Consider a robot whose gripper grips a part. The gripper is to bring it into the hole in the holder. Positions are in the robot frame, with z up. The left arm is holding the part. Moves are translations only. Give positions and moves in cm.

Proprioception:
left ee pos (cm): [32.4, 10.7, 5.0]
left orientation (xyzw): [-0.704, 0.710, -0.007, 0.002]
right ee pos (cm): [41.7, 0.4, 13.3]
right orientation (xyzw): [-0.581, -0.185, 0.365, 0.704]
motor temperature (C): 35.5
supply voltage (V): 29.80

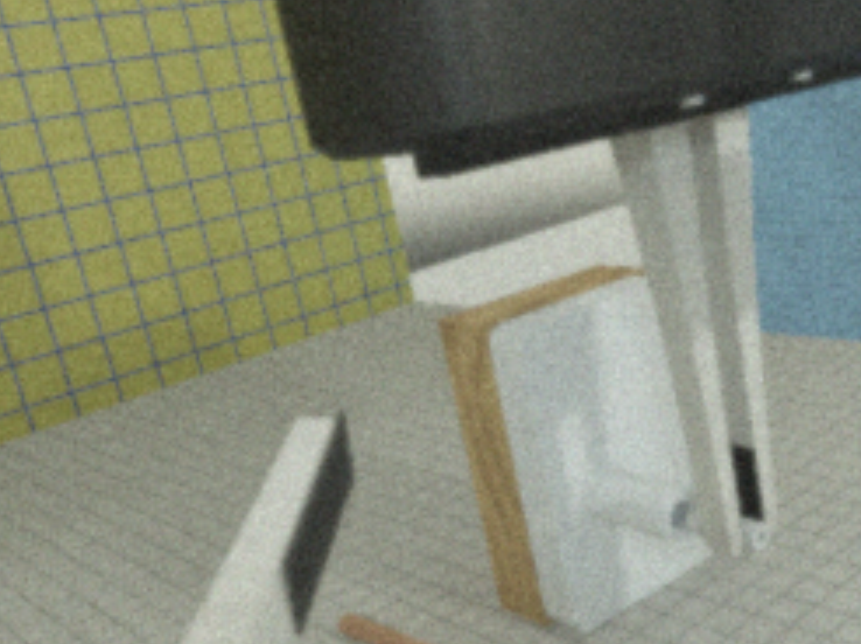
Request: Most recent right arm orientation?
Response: [-0.581, -0.185, 0.365, 0.704]
